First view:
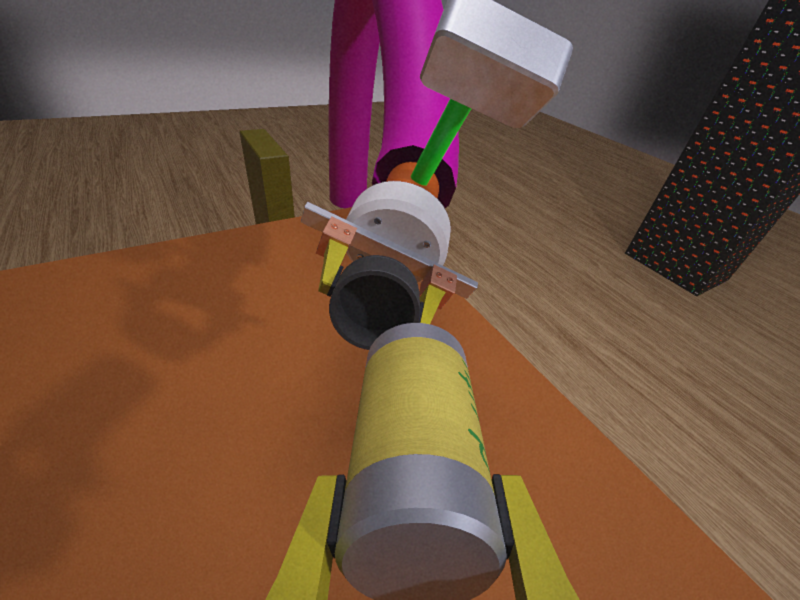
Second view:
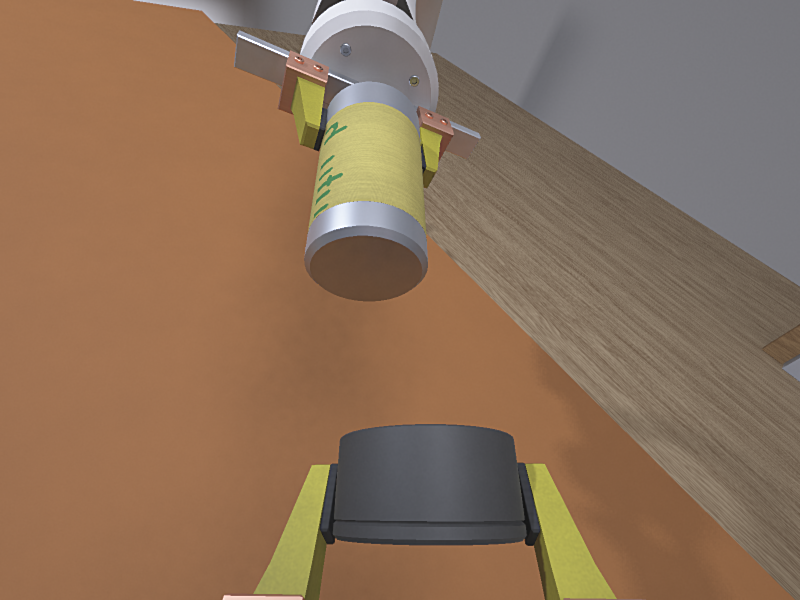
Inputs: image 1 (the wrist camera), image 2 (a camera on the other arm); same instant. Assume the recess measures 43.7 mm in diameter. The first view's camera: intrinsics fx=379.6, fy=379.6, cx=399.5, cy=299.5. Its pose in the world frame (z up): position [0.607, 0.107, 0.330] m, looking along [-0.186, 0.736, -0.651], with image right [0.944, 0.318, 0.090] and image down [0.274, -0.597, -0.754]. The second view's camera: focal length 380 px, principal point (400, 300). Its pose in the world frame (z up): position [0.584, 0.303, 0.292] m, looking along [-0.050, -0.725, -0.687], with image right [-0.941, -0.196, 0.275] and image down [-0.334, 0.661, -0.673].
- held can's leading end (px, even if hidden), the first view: (415, 361)
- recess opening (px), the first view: (374, 312)
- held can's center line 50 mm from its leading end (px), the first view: (418, 465)
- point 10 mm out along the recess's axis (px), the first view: (372, 321)
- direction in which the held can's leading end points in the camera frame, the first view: [0.02, -0.48, 0.88]
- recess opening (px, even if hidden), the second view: (425, 440)
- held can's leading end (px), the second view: (366, 272)
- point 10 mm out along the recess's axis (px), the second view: (424, 406)
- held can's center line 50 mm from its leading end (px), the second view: (370, 169)
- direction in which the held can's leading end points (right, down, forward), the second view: [0.01, 0.85, -0.52]
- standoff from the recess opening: 50 mm
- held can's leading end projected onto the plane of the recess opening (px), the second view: (357, 433)
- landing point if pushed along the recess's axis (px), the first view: (414, 306)

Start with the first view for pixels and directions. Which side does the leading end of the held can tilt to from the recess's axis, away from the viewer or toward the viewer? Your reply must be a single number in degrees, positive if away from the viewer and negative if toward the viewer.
-2

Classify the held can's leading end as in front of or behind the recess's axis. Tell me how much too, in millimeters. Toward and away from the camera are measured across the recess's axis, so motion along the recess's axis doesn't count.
in front, 5 mm

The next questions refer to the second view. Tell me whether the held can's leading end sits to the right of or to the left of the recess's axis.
left

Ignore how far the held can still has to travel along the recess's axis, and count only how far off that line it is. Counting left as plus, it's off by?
19 mm

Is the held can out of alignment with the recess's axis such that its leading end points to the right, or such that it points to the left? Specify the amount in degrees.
right, 1°
